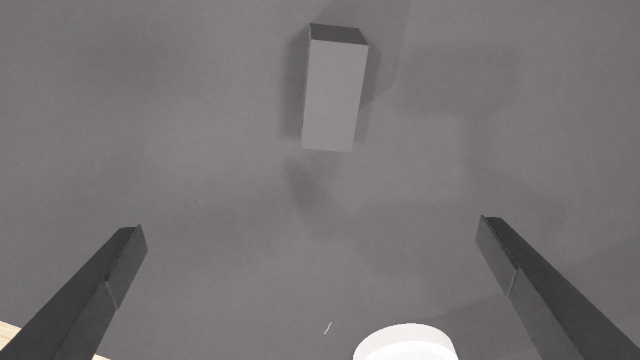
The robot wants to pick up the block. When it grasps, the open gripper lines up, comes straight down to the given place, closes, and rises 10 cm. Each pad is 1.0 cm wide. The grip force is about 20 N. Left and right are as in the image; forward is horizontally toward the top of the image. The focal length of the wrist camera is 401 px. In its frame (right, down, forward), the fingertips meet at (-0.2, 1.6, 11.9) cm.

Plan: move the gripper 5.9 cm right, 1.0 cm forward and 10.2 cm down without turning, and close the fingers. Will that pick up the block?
No.

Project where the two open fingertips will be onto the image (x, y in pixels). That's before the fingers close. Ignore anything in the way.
(327, 89) and (521, 85)

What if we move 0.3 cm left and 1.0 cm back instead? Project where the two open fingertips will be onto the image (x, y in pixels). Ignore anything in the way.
(143, 263) and (462, 254)

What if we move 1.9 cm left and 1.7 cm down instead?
(102, 205) and (401, 198)

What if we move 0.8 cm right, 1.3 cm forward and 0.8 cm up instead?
(152, 216) and (525, 206)

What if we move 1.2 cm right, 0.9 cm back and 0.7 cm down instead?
(197, 243) and (501, 235)

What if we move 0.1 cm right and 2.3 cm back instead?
(163, 292) and (466, 282)

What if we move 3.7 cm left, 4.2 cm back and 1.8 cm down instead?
(89, 295) and (346, 287)

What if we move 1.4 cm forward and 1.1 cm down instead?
(147, 176) and (473, 168)

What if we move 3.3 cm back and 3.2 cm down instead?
(190, 251) and (432, 244)
